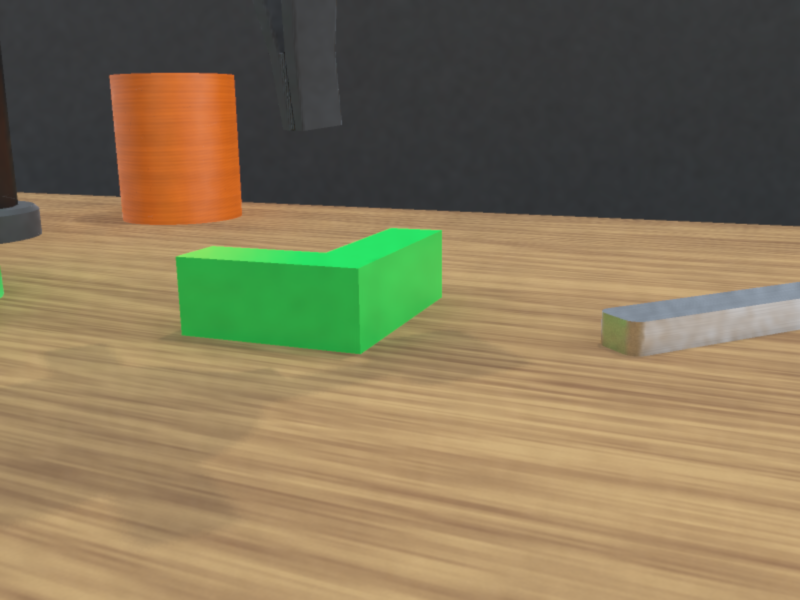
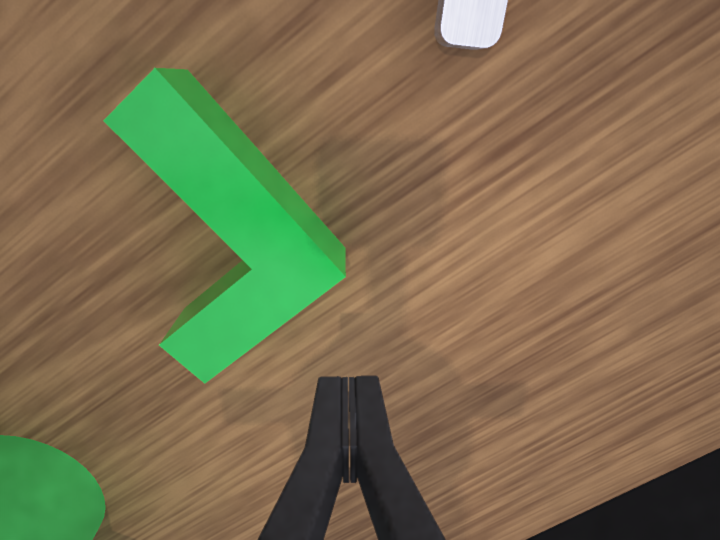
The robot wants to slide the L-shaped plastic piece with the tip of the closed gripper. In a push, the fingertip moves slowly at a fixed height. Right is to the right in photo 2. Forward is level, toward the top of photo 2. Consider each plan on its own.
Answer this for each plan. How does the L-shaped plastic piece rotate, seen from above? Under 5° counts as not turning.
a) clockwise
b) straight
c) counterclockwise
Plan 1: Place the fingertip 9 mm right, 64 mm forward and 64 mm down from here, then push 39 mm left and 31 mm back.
b
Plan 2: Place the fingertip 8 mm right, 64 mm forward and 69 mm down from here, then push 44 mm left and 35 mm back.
b
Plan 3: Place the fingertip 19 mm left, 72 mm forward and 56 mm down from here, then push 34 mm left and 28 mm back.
c
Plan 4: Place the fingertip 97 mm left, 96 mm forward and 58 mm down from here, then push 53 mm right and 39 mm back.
a
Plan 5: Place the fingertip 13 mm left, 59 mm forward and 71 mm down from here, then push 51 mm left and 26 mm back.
c
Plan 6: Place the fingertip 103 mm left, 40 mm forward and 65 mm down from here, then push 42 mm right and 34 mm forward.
a
